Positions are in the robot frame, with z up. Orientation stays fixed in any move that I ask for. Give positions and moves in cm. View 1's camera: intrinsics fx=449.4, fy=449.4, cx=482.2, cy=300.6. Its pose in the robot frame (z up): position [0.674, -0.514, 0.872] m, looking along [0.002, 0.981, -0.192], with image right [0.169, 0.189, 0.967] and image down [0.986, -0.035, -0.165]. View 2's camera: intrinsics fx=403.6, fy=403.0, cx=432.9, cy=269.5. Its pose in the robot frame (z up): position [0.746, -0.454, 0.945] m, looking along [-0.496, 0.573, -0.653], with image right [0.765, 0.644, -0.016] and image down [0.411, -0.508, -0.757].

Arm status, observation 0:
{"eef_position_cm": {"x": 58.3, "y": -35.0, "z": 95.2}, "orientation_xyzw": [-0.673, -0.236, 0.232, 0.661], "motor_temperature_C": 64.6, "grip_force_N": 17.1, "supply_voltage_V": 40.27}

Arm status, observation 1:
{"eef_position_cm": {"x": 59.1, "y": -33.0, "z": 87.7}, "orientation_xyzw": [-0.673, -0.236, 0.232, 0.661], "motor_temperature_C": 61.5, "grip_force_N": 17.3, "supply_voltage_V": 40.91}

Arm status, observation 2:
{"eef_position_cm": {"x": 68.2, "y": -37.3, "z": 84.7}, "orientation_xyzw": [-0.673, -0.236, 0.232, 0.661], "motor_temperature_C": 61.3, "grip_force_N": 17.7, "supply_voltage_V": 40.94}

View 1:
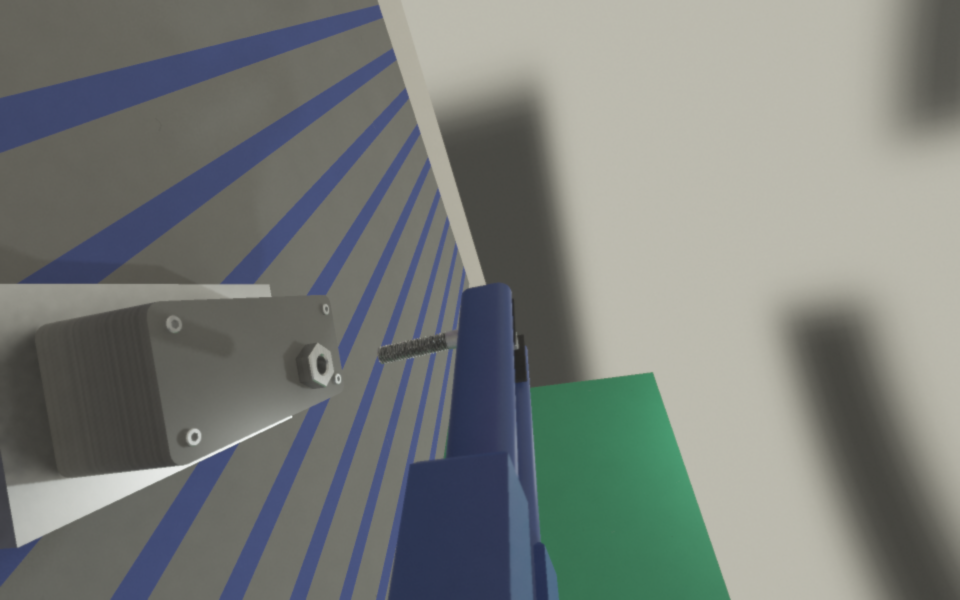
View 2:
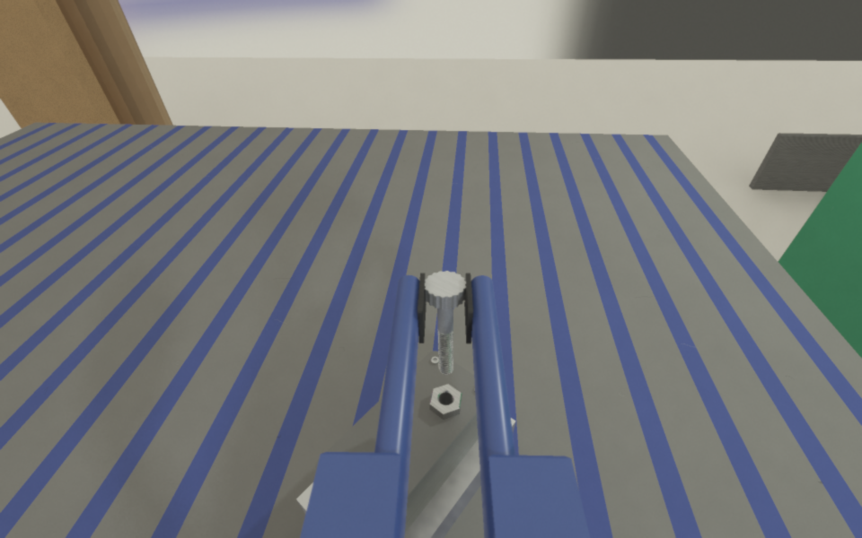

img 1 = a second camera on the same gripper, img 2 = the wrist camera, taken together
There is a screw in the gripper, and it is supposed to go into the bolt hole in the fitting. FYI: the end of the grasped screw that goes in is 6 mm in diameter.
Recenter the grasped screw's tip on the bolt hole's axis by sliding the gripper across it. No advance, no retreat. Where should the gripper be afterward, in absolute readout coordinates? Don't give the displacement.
{"x": 68.2, "y": -37.3, "z": 84.7}

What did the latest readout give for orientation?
[-0.673, -0.236, 0.232, 0.661]

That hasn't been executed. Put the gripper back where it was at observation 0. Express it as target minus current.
{"x": -9.9, "y": 2.3, "z": 10.5}
